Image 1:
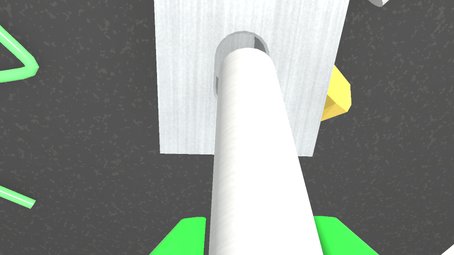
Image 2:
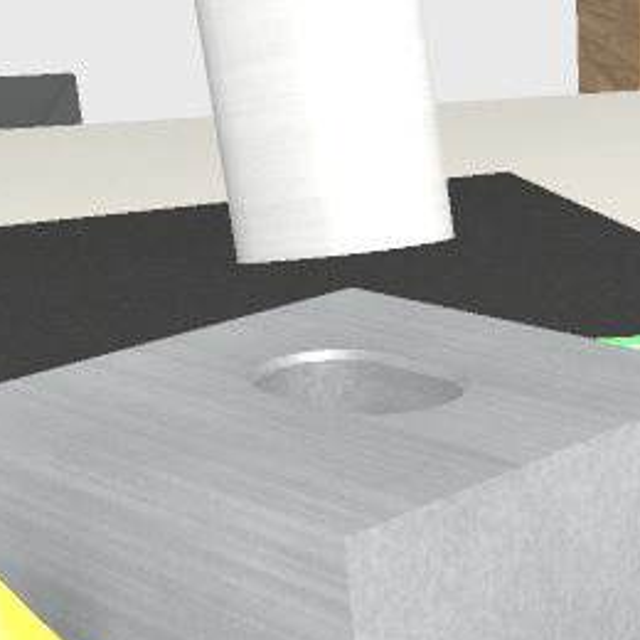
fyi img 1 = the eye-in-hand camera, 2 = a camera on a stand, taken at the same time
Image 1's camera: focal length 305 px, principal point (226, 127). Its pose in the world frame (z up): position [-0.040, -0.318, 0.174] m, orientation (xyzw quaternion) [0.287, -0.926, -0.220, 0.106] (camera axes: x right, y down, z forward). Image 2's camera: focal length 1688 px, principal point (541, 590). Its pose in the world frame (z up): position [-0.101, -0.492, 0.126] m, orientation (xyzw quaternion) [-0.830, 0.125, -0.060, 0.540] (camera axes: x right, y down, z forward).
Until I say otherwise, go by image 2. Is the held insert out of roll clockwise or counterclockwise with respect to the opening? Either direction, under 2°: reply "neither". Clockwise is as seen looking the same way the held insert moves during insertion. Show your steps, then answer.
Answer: Across its tip, its midline runs from (263, 257) to (433, 242)
Matched to the opening, that would run from (271, 256) to (425, 243)
So it's rolled about 5° counterclockwise
Answer: Counterclockwise

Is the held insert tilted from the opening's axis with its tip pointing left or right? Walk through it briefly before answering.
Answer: Tip at (344, 250)
20 mm back along its center line: (317, 72)
If it were straight, that would be at (329, 72)
The difference has a component of 12.2 px left
At about 8.92 px/mm, that's 12.2 / 8.92 = 1.4 mm
Its tail end leans asin(1.4 / 20) = 4° that way, so its tip points right
Answer: Right

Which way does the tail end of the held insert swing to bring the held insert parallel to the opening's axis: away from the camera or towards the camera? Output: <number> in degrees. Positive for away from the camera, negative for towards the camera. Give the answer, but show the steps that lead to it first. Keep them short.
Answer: If it were straight, the held insert would be seen about 77° from end-on
It's seen about 88° from end-on
Its tail end leans 88 - 77 = 11° away from the camera, so its tip points towards the camera
Answer: -11
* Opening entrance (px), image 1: (240, 74)
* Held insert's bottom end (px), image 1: (246, 89)
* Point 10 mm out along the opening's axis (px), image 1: (244, 83)
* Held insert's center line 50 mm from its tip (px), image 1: (258, 225)
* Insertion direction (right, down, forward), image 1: [-0.07, -0.47, 0.88]
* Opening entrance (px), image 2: (356, 380)
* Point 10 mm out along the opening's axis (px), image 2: (349, 298)
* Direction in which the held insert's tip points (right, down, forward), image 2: [0.12, 0.96, 0.25]
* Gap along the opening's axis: 15.7 mm
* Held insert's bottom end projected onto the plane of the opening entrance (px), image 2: (355, 380)
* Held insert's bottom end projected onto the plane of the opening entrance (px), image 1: (241, 74)

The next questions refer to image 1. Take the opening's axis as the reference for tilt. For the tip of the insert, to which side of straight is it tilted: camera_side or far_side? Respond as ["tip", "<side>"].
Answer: ["tip", "camera_side"]

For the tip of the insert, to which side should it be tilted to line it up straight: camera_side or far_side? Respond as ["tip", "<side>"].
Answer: ["tip", "far_side"]

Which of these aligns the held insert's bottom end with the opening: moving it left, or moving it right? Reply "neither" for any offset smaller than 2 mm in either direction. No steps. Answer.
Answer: neither
